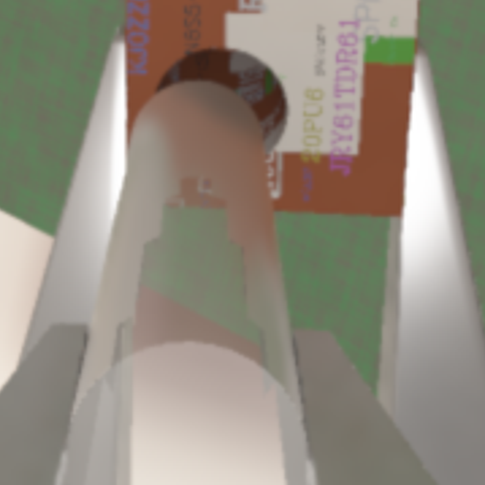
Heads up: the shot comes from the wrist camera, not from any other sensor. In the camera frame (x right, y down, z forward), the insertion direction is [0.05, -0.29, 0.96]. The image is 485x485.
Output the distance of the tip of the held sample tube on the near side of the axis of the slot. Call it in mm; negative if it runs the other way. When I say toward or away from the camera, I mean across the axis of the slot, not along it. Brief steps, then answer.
Tip at (196, 144), slot at (220, 110)
Gap along the axis ≈ 4.6 mm
Pushed straight in, it lands at (198, 132)
Its miss has a component of 23.9 px to the far side
Scale that way ≈ 5.95 px/mm
Offset = 23.9 / 5.95 = 4.0 mm
Answer: -4.0

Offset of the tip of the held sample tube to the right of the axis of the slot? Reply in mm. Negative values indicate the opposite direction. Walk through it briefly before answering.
Tip at (196, 144), slot at (220, 110)
Gap along the axis ≈ 4.6 mm
Pushed straight in, it lands at (198, 132)
Its miss has a component of 19.5 px left
Scale that way ≈ 6.48 px/mm
Offset = 19.5 / 6.48 = 3.0 mm
Answer: -3.0

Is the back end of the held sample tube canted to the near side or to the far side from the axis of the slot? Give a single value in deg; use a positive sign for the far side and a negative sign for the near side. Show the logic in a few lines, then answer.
If it were straight, the held sample tube would be seen about 25° from end-on
It's seen about 13° from end-on
Its back end leans 25 - 13 = 12° to the near side, so its tip points to the far side
Answer: -12

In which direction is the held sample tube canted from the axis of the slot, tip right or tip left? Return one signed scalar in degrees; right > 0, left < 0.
-1
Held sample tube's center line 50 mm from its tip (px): (193, 241)
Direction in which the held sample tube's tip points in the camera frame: [0.00, -0.08, 1.00]
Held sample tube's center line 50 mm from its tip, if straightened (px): (175, 320)
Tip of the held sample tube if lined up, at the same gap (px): (219, 122)
